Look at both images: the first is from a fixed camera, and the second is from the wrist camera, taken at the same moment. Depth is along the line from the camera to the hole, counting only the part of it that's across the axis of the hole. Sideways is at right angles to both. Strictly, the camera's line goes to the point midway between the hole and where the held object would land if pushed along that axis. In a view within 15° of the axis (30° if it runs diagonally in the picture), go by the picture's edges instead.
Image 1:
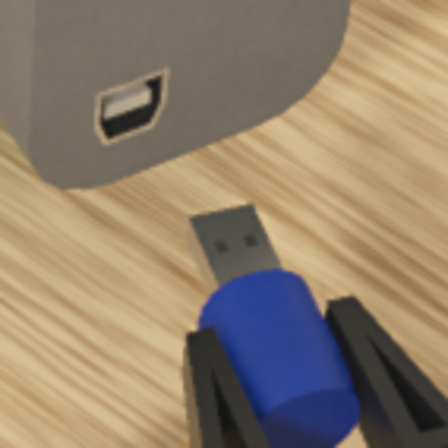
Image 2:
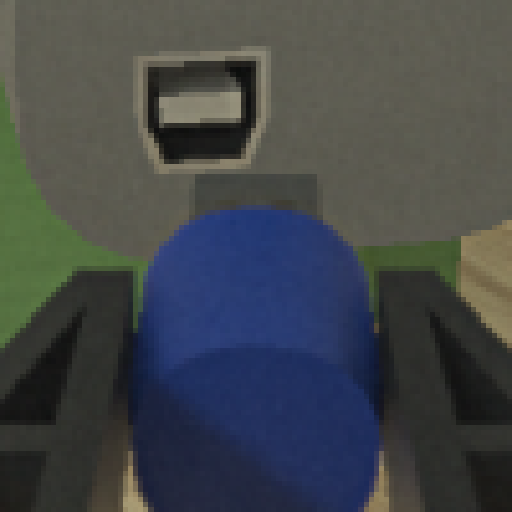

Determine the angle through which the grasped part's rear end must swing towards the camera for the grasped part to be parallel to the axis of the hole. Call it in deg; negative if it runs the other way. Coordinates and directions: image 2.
-6

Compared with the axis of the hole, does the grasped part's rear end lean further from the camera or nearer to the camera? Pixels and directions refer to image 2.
nearer

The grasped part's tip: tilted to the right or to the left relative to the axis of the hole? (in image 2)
right

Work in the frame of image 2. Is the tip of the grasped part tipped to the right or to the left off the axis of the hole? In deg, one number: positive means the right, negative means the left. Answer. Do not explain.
11

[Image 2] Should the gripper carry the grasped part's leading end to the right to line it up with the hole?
yes

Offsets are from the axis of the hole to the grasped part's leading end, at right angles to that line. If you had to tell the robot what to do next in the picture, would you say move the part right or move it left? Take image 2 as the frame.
I'd say move it right.
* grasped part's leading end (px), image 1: (217, 230)
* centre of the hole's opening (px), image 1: (130, 108)
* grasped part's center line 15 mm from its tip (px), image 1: (261, 326)
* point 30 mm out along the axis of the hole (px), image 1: (259, 274)
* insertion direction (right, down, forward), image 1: [-0.53, -0.52, 0.67]
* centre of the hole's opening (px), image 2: (202, 111)
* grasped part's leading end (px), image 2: (255, 224)
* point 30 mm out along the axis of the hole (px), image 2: (294, 272)
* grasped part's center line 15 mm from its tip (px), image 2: (255, 325)
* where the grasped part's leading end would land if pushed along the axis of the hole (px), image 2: (195, 114)
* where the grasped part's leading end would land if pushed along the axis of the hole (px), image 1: (126, 111)

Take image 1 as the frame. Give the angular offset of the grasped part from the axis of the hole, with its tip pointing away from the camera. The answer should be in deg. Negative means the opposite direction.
6

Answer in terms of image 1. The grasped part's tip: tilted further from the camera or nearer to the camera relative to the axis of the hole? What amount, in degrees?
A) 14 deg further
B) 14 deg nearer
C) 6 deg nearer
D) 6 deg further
D
